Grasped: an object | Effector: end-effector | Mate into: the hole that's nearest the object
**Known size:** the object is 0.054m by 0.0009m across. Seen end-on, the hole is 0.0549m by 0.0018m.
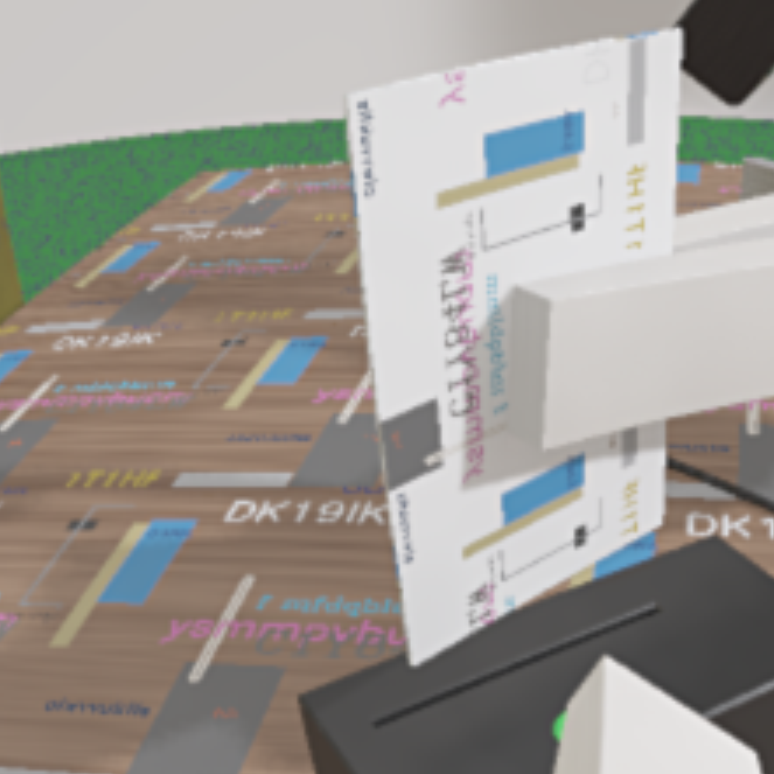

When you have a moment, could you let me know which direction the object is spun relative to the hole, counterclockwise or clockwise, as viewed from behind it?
Counterclockwise

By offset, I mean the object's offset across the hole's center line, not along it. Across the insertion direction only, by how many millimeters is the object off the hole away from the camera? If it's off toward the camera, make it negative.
+3.7 mm

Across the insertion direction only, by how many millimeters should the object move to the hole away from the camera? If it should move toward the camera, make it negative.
-3.7 mm

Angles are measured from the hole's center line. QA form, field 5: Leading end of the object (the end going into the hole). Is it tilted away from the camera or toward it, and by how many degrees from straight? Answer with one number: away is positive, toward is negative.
3°

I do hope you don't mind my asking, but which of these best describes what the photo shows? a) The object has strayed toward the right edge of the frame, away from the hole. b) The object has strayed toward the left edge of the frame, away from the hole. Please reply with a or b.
a

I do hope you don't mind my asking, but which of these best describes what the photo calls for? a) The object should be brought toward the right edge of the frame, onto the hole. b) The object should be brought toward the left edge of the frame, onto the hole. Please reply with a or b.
b

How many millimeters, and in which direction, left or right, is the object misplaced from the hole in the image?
4.2 mm, right
